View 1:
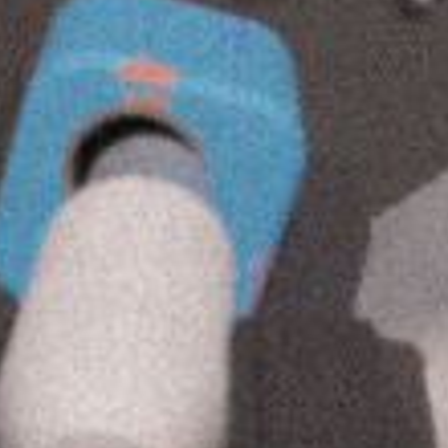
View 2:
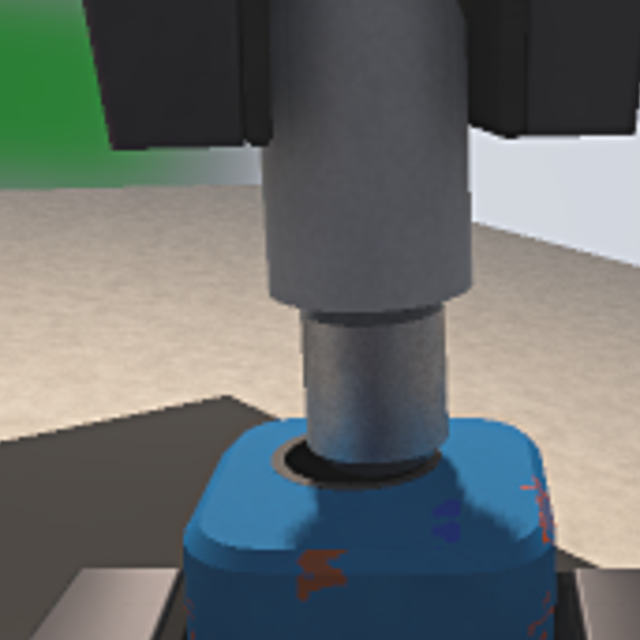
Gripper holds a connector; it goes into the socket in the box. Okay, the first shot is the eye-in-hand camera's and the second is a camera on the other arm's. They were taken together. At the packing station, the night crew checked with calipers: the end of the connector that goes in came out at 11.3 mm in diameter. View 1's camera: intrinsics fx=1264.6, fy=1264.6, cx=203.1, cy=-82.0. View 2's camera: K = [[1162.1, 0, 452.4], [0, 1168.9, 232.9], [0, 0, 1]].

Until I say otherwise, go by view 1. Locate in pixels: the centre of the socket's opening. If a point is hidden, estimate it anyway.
(133, 171)
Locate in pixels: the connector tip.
(151, 184)
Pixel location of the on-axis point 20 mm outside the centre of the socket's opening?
(116, 293)
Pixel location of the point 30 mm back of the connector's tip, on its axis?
(115, 389)
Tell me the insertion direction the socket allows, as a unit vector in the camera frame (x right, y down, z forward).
[0.01, -0.28, 0.96]
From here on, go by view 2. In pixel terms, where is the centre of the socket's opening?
(356, 456)
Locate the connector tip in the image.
(379, 456)
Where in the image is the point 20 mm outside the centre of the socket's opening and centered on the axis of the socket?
(352, 211)
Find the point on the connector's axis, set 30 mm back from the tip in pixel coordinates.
(362, 78)
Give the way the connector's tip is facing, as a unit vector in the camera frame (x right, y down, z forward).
[0.03, 0.98, 0.19]
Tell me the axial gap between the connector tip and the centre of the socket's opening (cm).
0.0 cm
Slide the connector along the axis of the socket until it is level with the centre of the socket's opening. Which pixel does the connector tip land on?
(379, 459)
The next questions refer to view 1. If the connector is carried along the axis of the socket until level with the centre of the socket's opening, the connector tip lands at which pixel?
(151, 182)
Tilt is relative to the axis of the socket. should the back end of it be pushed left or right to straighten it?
right
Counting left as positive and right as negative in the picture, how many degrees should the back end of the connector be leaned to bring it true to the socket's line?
-2°
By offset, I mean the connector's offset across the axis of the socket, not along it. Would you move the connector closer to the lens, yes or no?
Yes
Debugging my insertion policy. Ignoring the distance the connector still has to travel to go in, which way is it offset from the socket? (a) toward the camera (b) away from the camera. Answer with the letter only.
b
